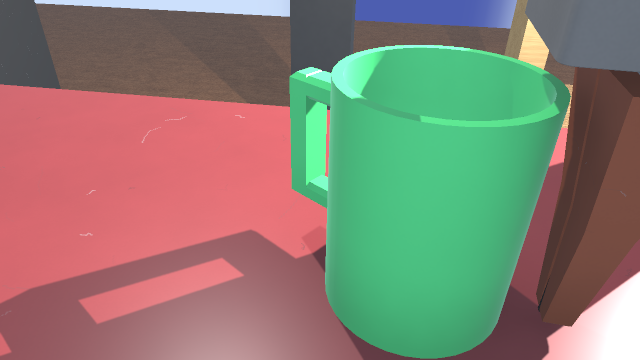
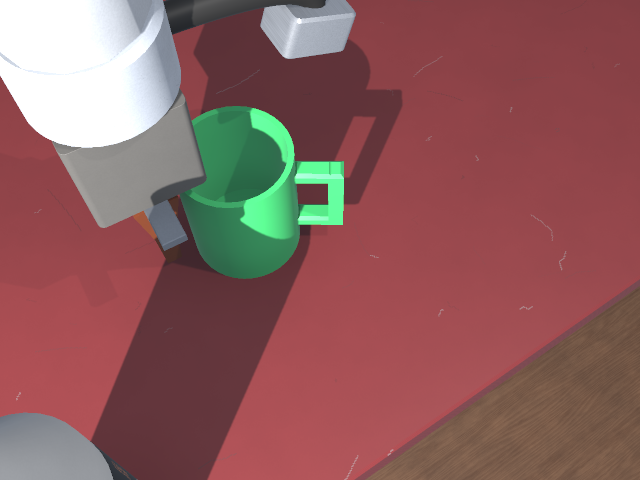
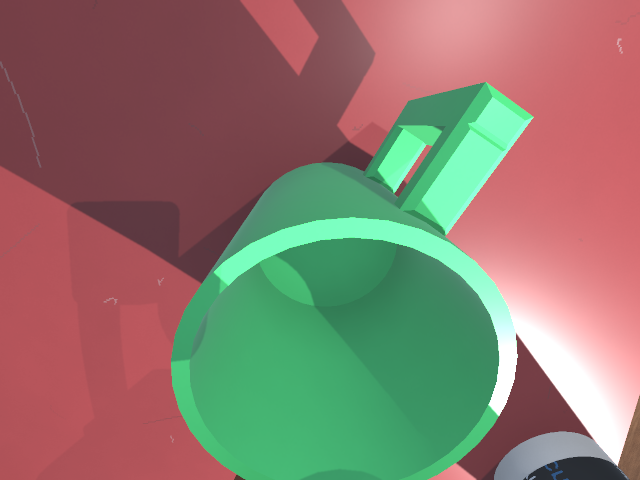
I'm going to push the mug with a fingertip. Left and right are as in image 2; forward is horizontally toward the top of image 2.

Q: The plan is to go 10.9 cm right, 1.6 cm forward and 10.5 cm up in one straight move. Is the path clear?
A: No
